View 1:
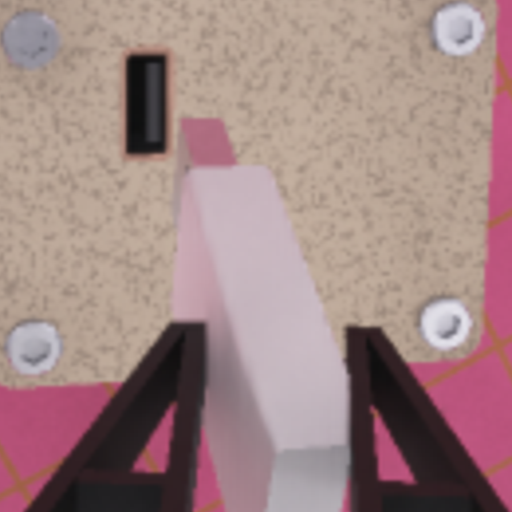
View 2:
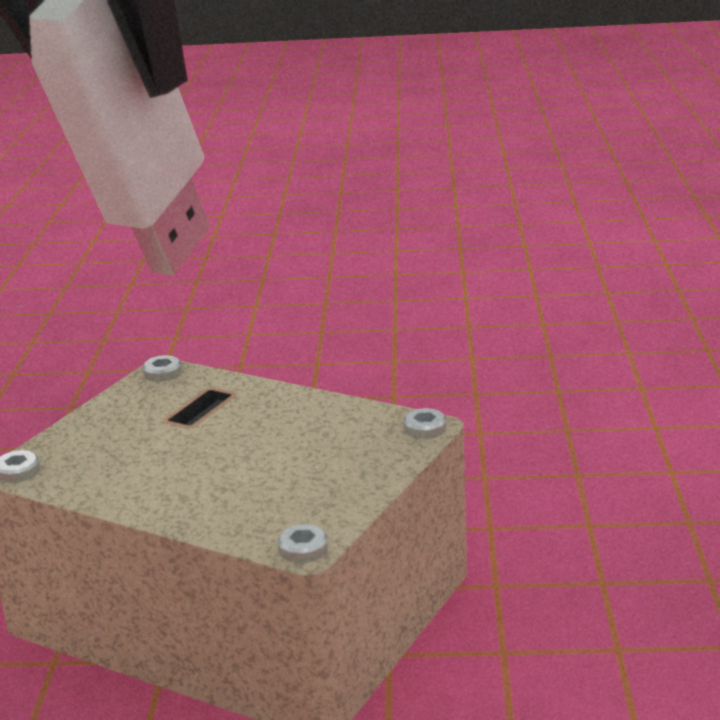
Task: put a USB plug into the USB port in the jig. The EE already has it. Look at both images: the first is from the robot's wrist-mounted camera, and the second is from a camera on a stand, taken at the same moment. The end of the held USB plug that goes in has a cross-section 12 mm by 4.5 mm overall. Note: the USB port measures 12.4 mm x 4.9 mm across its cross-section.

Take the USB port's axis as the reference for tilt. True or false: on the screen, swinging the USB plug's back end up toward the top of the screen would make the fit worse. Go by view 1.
False
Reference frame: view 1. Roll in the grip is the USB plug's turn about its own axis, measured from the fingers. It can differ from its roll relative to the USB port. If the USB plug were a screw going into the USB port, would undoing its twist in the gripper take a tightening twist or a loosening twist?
It would take a loosening twist of 6 degrees.
